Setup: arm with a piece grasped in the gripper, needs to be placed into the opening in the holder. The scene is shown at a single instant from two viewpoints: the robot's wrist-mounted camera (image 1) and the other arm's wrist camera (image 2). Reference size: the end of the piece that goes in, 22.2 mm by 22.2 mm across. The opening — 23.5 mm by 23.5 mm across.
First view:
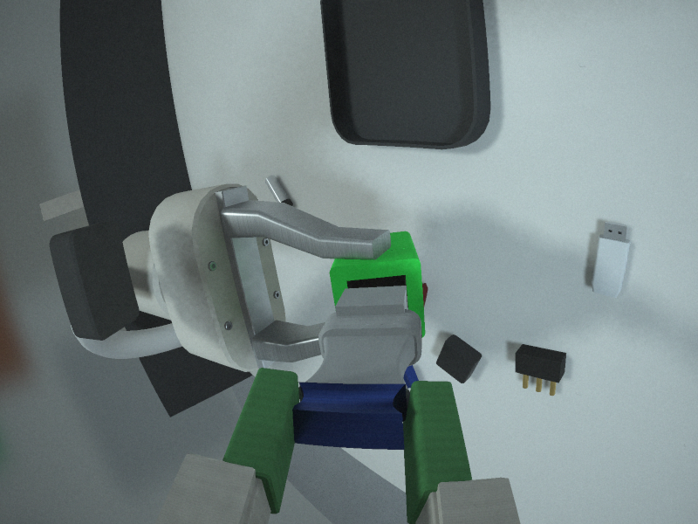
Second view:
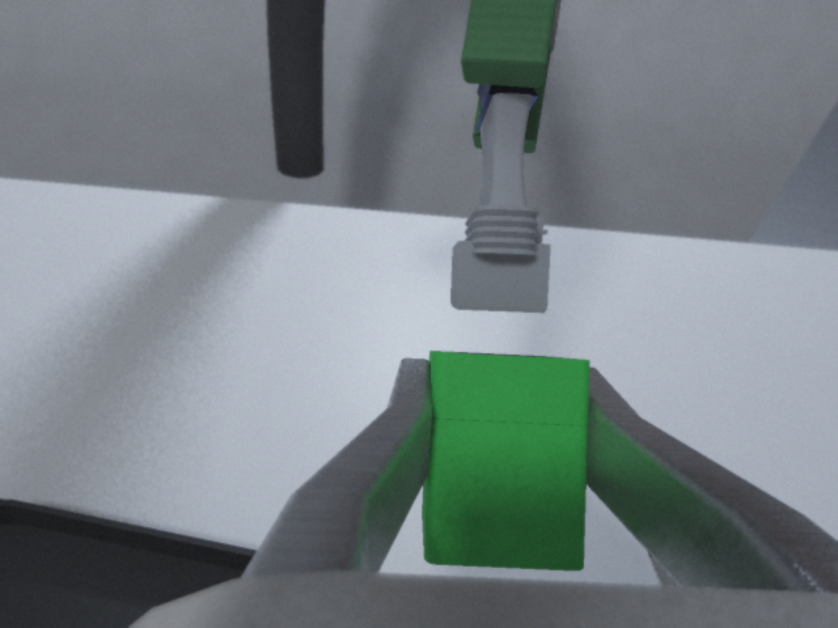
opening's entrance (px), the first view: [379, 304]
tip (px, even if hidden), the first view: [378, 313]
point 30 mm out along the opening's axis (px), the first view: [378, 343]
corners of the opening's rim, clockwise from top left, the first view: [346, 280], [405, 274], [409, 326], [354, 332]
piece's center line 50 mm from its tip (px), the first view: [353, 400]
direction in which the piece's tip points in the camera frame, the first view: [0.19, -0.27, 0.94]
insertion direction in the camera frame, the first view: [0.08, -0.27, 0.96]
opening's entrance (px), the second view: [500, 354]
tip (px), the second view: [494, 309]
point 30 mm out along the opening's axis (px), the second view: [504, 241]
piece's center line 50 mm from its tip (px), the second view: [503, 116]
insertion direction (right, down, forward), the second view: [-0.05, 1.00, -0.06]
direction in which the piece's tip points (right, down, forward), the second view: [-0.04, 1.00, 0.05]
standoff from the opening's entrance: 11.8 mm
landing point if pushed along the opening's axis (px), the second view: [492, 354]
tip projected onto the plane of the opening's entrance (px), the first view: [378, 300]

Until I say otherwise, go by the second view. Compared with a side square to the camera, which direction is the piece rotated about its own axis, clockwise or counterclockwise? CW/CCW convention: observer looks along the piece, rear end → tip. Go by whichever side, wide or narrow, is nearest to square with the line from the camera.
counterclockwise

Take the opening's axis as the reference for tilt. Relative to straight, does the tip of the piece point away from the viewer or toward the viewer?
away

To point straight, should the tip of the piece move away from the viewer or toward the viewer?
toward

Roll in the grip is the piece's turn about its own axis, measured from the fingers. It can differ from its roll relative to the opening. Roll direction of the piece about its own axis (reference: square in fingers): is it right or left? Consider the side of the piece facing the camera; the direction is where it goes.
right

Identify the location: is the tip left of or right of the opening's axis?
left

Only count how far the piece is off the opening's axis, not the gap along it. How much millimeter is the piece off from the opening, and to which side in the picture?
1.9 mm to the left

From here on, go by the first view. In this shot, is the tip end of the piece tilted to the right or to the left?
It's tilted to the right.
